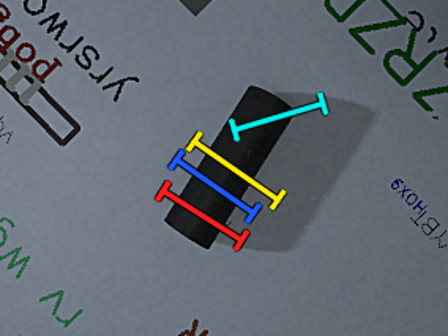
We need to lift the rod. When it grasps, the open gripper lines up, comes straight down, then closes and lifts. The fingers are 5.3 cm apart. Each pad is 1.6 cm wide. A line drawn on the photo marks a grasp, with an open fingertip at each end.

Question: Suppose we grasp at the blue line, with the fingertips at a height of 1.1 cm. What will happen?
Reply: It's held firmly, and lifts cleanly.
